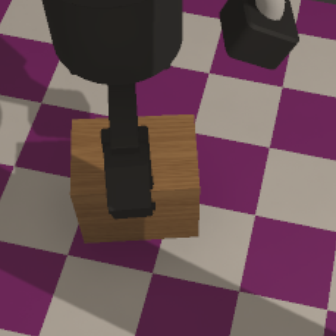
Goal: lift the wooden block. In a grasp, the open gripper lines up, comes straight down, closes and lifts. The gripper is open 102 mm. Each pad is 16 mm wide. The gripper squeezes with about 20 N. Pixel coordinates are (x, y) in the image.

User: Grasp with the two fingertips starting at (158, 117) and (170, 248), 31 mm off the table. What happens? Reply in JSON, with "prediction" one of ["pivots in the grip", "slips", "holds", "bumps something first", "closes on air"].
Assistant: {"prediction": "holds"}
